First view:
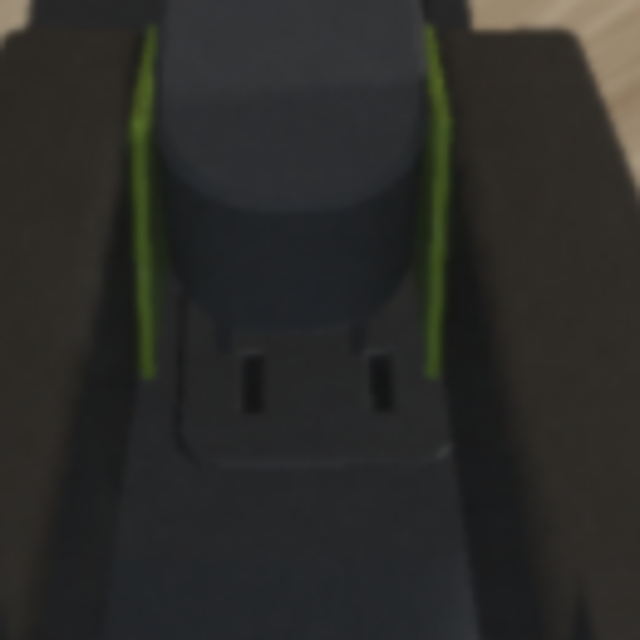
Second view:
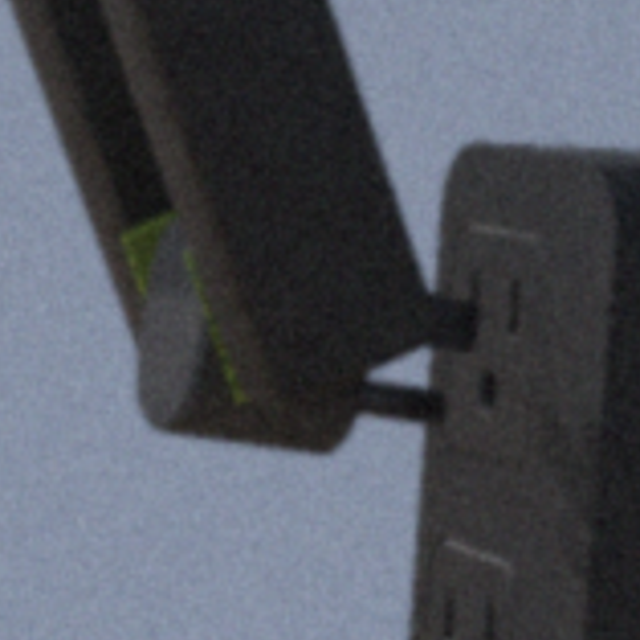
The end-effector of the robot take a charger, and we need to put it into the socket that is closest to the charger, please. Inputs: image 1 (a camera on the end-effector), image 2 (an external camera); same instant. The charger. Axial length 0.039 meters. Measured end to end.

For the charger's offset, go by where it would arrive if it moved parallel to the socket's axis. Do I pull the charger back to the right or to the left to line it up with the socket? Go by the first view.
right
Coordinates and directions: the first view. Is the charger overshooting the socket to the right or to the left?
left
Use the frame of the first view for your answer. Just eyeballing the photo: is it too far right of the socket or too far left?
It's too far left.
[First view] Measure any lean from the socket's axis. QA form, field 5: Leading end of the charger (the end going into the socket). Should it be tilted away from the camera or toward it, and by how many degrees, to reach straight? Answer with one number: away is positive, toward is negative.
-7°
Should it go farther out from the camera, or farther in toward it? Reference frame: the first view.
Farther in toward the camera, 2.3 mm.
